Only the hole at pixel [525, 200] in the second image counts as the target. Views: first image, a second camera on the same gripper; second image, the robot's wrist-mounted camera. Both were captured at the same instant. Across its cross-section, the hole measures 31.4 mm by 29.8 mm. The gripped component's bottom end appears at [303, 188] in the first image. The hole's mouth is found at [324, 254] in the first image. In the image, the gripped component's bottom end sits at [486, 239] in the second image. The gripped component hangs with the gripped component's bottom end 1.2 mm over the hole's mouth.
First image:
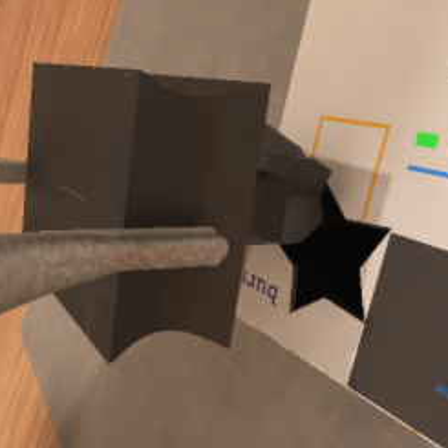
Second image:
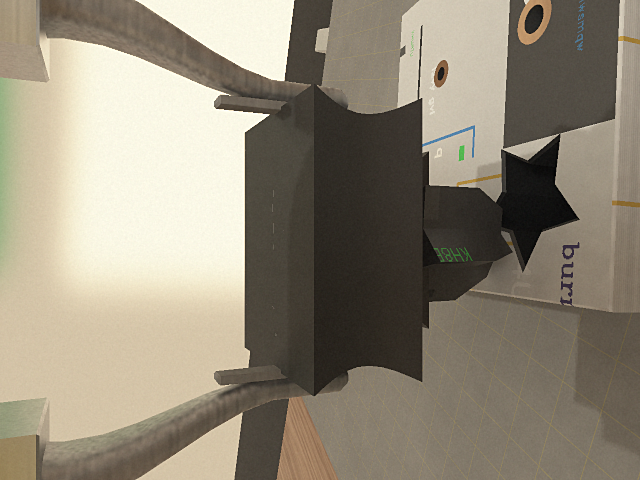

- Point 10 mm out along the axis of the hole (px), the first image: [293, 252]
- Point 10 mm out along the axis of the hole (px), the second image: [491, 196]
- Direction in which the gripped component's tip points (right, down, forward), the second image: [0.91, 0.00, 0.40]
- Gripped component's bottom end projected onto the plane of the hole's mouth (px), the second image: [490, 240]
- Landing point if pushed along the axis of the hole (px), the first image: [306, 189]
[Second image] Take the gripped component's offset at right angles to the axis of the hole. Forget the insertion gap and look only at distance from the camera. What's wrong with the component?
Too far from the camera.
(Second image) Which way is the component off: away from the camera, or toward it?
away
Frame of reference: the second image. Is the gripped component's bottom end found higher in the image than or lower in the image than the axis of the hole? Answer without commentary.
Lower
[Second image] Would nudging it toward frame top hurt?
No
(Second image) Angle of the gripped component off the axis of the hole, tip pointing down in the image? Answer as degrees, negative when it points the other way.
-2.7
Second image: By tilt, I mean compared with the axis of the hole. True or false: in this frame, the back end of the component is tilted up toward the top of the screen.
False
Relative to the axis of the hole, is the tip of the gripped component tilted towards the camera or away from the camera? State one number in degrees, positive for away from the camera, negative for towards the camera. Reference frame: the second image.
6.1
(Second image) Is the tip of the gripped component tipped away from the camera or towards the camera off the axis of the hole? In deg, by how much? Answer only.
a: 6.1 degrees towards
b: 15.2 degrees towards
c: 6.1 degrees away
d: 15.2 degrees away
c
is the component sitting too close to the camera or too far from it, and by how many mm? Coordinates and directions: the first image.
too far from the camera, 7.1 mm
